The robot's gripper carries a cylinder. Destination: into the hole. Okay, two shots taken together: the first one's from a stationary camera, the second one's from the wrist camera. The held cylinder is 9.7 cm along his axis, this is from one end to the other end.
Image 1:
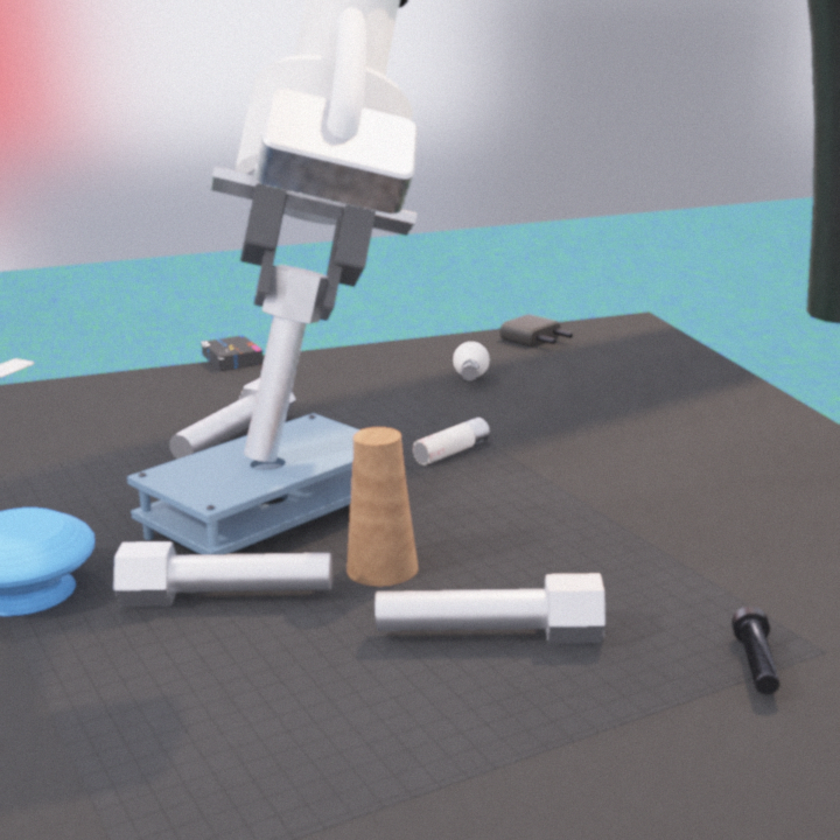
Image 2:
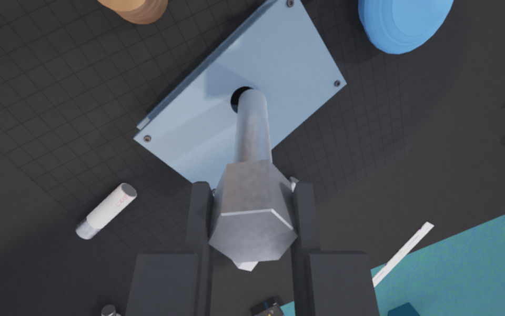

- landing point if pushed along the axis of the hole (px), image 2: [250, 100]
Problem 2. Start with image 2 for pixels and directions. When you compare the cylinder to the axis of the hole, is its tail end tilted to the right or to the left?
left
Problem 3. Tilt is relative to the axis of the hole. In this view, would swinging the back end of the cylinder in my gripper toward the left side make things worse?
Yes
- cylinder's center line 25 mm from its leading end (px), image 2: [252, 123]
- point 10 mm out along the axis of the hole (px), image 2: [249, 106]
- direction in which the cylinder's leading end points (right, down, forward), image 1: [-0.23, 0.96, 0.18]
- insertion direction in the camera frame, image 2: [-0.27, -0.46, 0.84]
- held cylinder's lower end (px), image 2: [252, 102]
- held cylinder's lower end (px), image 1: [260, 456]
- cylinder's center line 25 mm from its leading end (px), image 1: [270, 409]
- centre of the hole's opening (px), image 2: [245, 101]
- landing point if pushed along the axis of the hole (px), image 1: [260, 464]
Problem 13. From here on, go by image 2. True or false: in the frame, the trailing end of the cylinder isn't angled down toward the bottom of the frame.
False
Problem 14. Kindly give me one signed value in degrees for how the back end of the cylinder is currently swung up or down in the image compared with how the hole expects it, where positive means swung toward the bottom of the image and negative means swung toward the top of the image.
+8.7°
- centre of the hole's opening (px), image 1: [267, 463]
